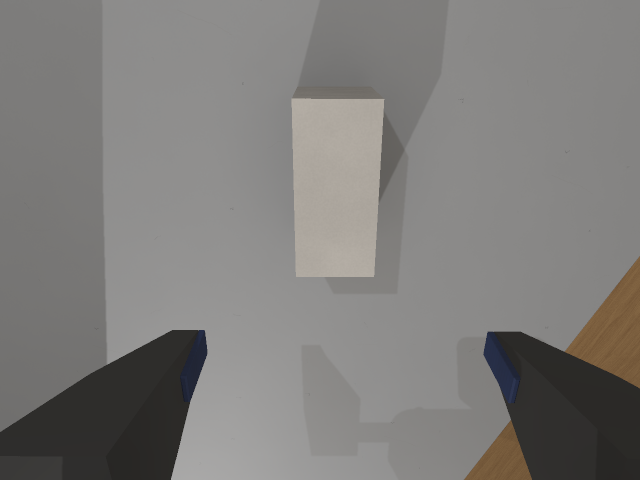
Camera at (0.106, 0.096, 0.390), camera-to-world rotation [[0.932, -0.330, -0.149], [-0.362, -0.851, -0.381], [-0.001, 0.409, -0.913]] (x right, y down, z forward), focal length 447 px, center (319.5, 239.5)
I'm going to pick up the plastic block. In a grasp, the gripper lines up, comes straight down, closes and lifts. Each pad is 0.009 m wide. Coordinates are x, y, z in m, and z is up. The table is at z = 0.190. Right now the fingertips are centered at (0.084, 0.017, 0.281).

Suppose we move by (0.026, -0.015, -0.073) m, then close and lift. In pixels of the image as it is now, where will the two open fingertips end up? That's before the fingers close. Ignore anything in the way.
(309, 249) and (493, 250)

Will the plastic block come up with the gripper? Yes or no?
No

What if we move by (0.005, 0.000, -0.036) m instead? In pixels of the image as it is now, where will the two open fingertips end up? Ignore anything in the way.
(241, 277) and (465, 278)

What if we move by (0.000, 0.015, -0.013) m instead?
(193, 278) and (460, 280)

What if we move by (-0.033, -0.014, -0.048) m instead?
(178, 320) and (376, 321)
